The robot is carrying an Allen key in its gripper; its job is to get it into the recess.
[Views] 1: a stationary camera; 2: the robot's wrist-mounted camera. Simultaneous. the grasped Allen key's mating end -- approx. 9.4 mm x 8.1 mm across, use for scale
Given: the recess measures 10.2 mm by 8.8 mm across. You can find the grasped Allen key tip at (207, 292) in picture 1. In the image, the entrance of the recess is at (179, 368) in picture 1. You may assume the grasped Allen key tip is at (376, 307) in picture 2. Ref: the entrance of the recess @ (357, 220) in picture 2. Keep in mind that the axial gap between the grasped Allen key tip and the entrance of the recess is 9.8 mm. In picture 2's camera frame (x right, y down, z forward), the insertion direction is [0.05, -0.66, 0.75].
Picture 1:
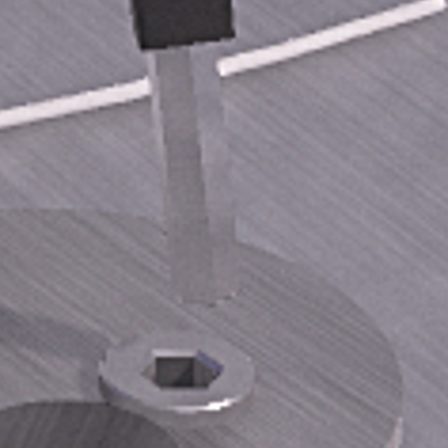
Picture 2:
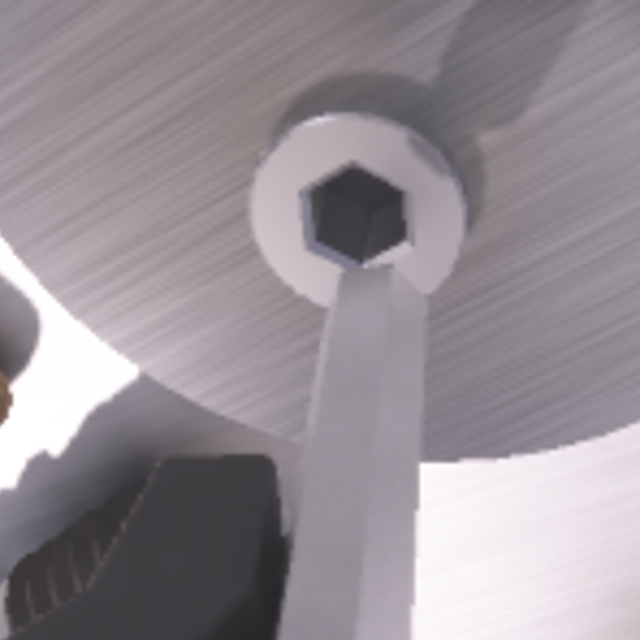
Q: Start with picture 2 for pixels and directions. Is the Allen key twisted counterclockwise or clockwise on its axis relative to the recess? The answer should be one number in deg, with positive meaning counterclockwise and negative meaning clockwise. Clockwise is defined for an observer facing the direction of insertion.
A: -21
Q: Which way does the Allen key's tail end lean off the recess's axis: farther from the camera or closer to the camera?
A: Closer
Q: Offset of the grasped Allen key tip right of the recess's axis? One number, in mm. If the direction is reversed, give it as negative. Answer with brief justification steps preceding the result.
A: Leading end at (376, 307), recess at (357, 220)
Gap along the axis ≈ 9.8 mm
Pushed straight in, it lands at (386, 253)
Its miss has a component of 35.7 px right
Scale that way ≈ 10.67 px/mm
Offset = 35.7 / 10.67 = 3.3 mm
Answer: 3.3
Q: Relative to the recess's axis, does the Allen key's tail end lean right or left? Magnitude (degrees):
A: 1° right
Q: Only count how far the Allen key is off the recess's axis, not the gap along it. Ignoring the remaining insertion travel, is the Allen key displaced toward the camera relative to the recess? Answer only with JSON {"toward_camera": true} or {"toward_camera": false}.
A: {"toward_camera": false}
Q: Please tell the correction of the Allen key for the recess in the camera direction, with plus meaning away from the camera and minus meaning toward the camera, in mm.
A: -2.8 mm
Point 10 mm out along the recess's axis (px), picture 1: (183, 300)
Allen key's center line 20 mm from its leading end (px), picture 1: (192, 151)
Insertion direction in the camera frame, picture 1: [-0.03, 0.90, 0.43]
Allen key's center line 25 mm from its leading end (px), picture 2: (362, 433)
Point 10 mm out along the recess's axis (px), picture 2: (345, 273)
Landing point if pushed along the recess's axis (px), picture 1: (203, 358)
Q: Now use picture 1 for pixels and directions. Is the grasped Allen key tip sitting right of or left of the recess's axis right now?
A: Right
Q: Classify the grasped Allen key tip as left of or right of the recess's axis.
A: Right
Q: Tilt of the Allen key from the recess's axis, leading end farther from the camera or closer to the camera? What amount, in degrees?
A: 2° closer
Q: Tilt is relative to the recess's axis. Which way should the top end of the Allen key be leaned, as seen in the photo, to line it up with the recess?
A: Right
